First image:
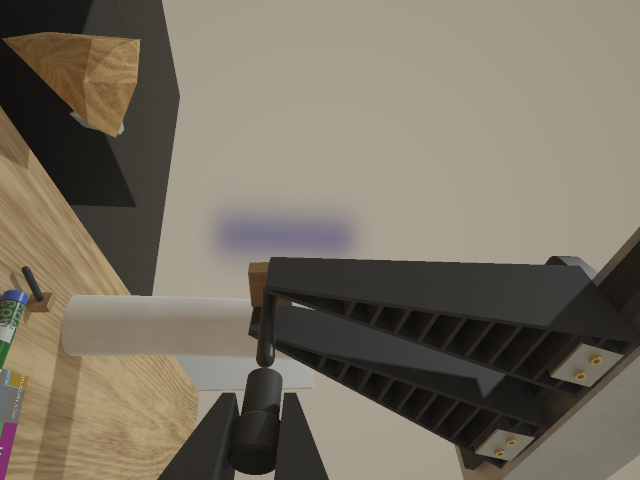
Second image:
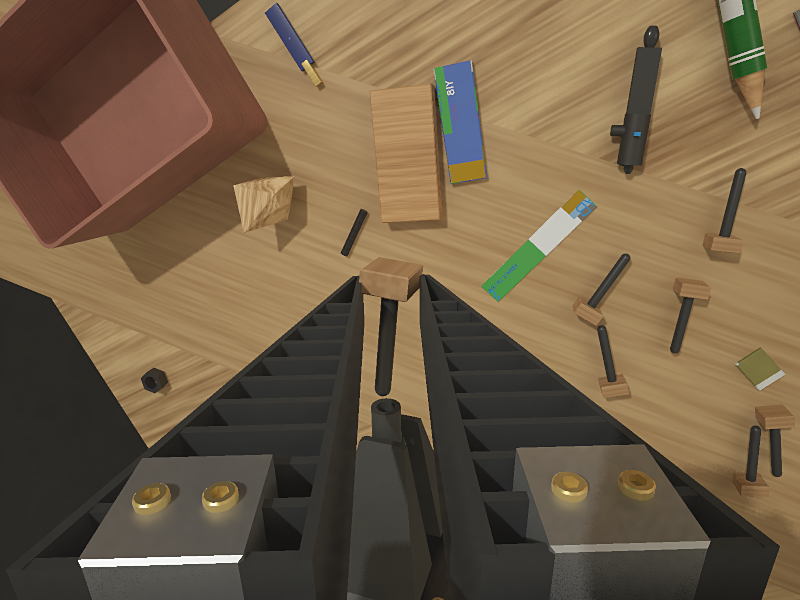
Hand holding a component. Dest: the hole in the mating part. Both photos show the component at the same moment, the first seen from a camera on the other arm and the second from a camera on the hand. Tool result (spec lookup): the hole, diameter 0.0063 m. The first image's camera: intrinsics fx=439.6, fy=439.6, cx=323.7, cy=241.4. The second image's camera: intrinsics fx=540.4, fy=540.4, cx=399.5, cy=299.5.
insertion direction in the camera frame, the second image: [0.01, 0.92, 0.39]
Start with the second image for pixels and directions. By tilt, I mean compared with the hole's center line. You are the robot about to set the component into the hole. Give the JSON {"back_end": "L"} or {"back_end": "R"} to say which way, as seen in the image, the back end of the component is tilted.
{"back_end": "R"}
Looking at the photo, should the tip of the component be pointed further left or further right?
It should be pointed further right.
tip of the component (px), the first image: [264, 365]
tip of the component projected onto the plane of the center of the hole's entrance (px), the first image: [263, 376]
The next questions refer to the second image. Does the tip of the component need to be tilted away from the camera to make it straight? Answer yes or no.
yes
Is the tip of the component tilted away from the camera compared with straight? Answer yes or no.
no
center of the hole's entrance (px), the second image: [385, 406]
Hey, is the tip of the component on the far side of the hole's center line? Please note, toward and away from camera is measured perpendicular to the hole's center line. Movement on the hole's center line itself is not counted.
yes
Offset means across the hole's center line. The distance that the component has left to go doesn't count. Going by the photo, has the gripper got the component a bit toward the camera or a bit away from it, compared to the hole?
A bit away from the camera, 0.9 mm.
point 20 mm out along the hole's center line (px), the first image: [272, 328]
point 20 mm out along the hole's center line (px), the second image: [384, 353]
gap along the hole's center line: 4.0 mm
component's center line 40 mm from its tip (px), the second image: [391, 281]
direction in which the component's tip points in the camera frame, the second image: [-0.08, 0.93, 0.36]
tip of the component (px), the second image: [382, 395]
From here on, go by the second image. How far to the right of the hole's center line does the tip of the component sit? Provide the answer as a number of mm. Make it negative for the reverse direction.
-1.1
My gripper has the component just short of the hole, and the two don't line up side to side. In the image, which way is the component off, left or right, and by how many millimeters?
Left, 1.1 mm
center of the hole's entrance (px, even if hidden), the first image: [265, 379]
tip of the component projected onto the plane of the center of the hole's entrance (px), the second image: [382, 405]
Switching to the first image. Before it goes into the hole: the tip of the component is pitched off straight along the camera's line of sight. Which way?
Toward the lens
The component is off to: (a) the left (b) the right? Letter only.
a
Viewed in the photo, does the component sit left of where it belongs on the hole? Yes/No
Yes
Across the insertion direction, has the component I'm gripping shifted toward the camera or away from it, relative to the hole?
It has shifted toward the camera.
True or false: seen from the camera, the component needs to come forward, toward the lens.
False
